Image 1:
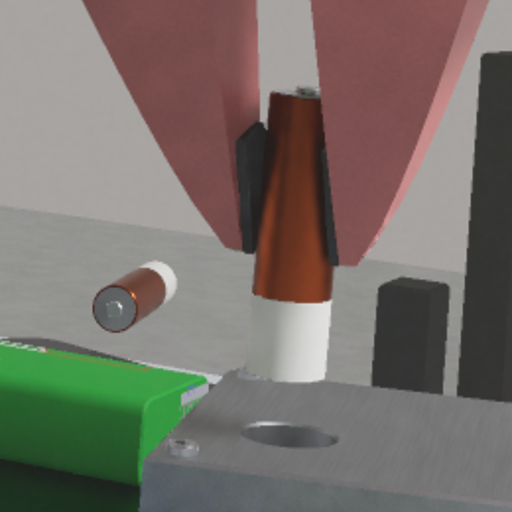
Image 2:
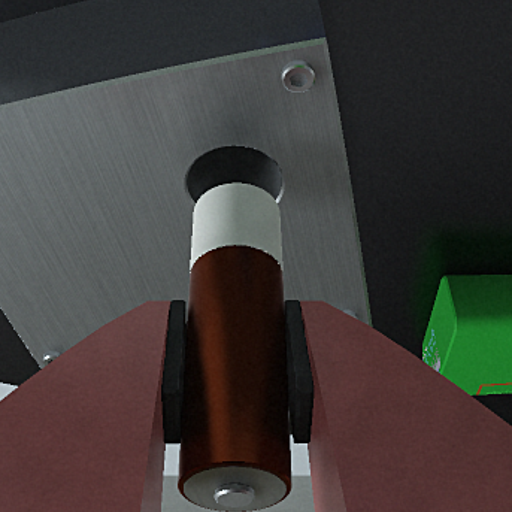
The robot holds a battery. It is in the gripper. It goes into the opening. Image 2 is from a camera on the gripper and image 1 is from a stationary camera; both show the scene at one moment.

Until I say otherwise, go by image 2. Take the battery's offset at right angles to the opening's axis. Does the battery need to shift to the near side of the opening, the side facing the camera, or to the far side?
far

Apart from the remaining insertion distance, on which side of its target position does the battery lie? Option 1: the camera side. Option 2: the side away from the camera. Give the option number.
1
